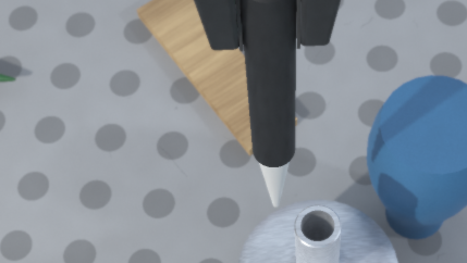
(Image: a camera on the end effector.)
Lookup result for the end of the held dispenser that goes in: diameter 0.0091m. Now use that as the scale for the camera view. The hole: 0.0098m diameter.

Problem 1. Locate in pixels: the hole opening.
x=317, y=225

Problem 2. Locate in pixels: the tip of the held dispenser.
x=275, y=204

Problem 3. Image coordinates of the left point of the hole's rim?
x=300, y=226

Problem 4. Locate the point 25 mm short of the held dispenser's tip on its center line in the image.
x=274, y=163

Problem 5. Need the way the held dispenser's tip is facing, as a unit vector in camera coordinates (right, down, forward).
[0.05, 0.38, 0.92]

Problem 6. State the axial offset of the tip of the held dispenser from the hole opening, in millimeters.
4

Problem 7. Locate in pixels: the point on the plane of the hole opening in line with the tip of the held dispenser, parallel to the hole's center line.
x=276, y=209

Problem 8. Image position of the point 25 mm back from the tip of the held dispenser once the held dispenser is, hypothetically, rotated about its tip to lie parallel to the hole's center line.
x=272, y=164

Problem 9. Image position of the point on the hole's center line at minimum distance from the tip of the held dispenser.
x=317, y=220

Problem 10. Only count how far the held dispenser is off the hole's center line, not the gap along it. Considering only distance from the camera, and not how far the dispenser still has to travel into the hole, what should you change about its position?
Move it closer to the camera

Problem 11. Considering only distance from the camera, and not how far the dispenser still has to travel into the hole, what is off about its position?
It is too far from the camera

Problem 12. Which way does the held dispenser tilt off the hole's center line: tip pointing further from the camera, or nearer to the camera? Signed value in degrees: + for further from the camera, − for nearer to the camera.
-1

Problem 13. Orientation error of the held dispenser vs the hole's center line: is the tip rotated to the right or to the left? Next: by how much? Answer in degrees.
1° left
